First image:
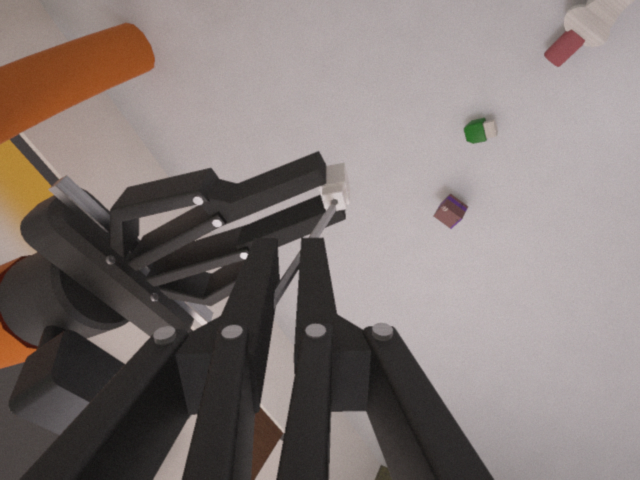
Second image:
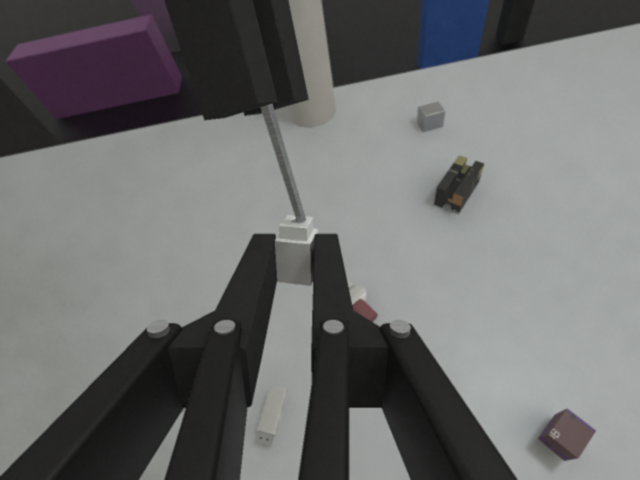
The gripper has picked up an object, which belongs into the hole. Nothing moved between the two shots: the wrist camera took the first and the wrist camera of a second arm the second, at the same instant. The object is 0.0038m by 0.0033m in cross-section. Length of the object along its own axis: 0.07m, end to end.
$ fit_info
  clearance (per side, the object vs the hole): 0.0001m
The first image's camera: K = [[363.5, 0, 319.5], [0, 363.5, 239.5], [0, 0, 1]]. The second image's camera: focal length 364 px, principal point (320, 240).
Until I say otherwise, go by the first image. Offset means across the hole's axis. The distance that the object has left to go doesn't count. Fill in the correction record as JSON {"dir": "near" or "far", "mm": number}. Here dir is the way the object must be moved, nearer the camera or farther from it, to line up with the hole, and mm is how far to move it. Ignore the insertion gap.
{"dir": "near", "mm": 2.5}
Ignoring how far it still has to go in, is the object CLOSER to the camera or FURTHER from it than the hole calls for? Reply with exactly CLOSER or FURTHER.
FURTHER
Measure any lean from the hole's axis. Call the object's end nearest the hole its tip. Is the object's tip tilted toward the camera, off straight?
No.
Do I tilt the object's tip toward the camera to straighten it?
Yes.
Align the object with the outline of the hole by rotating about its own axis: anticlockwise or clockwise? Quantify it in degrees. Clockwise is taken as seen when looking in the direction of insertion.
Unclear from this view: probably between 20° clockwise and 10° anticlockwise. A closer look or another angle would help.
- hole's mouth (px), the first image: (334, 202)
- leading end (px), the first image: (333, 207)
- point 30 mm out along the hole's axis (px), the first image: (332, 244)
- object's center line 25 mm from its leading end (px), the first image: (314, 236)
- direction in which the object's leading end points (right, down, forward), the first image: [0.34, -0.56, 0.76]
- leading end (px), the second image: (301, 220)
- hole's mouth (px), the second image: (296, 220)
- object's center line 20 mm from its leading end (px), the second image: (287, 173)
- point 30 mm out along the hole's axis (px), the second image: (292, 137)
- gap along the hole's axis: 0.7 mm
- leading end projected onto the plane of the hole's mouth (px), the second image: (301, 222)
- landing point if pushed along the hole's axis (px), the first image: (333, 206)
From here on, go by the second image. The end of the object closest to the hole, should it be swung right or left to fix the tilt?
It should be swung left.
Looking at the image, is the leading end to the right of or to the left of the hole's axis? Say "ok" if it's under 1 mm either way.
right
